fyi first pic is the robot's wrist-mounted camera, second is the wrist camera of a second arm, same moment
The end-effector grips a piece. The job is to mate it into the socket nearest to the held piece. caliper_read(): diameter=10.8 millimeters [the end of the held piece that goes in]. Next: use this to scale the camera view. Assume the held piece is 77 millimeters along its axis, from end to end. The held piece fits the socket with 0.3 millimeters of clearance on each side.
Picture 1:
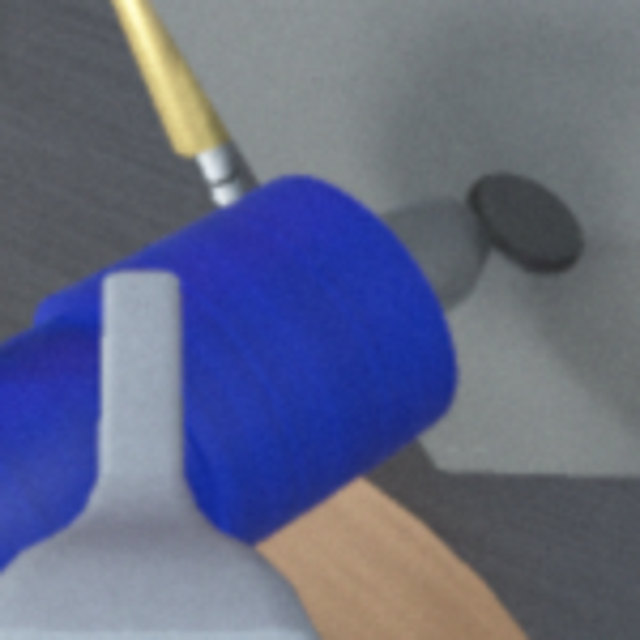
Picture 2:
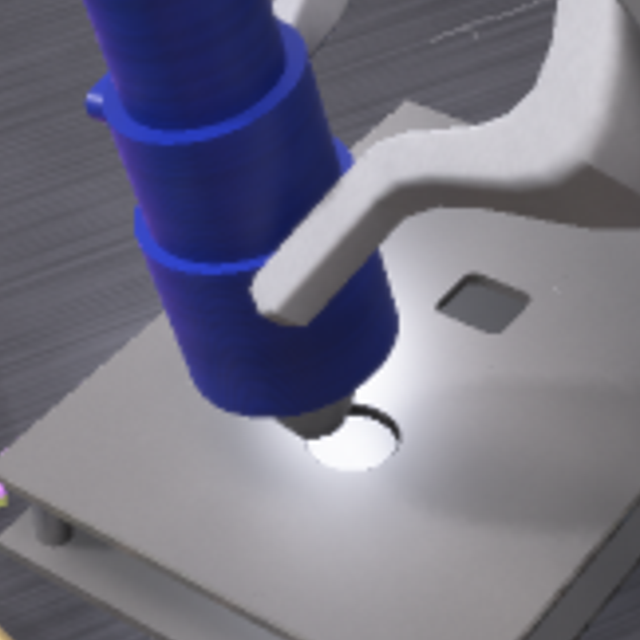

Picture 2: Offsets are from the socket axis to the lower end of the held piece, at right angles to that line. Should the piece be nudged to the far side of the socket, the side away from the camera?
Yes
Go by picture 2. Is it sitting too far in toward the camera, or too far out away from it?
Too far in toward the camera
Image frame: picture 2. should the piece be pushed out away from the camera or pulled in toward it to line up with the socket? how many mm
pushed out away from the camera, 1.1 mm
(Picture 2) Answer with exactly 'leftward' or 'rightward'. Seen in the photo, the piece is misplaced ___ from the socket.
leftward
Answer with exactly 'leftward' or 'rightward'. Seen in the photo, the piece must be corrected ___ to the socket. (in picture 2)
rightward
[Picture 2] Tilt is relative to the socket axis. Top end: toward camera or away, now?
toward
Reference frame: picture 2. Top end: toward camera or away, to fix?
away
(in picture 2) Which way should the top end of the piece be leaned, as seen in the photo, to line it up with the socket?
Right
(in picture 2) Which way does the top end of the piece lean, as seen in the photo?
Left
